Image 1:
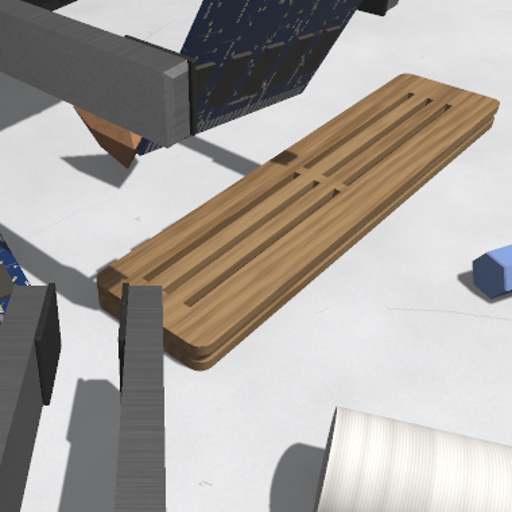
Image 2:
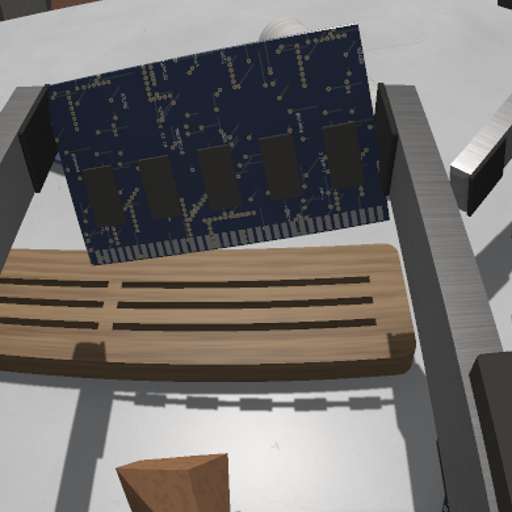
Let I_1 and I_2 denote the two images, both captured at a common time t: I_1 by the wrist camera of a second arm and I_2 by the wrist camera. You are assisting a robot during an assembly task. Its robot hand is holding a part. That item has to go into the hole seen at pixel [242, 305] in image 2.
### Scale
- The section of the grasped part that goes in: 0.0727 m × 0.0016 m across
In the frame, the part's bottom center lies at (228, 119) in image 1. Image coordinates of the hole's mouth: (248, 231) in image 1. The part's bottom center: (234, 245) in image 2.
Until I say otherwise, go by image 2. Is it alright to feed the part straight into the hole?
Not yet. Swing the part's top 6° to the right and 24° nearer to the camera, pivoting on its bottom. Shift the part 8.9 mm further from the camera. Then guide it straight in.
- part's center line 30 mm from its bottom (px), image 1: (284, 20)
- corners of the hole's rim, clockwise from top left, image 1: (163, 289), (313, 180), (319, 183), (170, 293)
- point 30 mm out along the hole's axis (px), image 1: (255, 142)
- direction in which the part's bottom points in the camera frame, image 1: [-0.35, 0.54, 0.76]
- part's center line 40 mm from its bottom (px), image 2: (197, 77)
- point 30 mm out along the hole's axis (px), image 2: (233, 231)
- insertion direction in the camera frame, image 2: [0.04, 0.82, 0.57]
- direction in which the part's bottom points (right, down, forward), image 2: [0.19, 0.96, 0.19]
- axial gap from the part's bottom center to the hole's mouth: 34.1 mm
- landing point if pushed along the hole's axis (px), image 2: (245, 330)
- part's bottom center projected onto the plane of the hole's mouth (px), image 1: (223, 221)
